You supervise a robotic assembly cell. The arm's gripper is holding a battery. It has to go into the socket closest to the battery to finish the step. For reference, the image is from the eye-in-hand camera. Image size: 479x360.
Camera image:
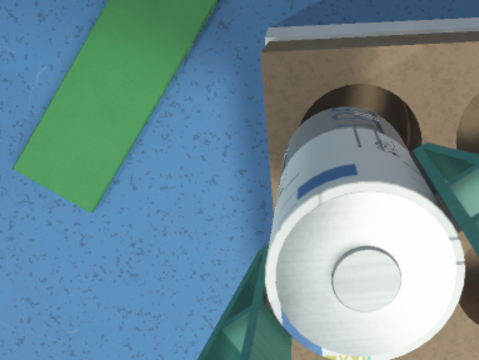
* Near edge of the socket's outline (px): [345, 85]
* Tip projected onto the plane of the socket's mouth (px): [344, 161]

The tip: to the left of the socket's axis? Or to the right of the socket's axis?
Left

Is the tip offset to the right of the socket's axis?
No
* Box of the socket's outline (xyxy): [295, 84, 421, 206]
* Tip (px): [345, 167]
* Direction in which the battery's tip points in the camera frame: [-0.06, -0.26, 0.96]

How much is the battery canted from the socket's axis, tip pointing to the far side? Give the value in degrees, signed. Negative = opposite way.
0

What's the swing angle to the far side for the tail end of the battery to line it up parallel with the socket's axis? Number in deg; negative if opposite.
0
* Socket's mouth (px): [359, 146]

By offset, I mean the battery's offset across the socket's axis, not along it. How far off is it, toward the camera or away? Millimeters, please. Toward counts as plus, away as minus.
-3.1 mm

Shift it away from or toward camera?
Toward
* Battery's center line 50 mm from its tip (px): [360, 248]
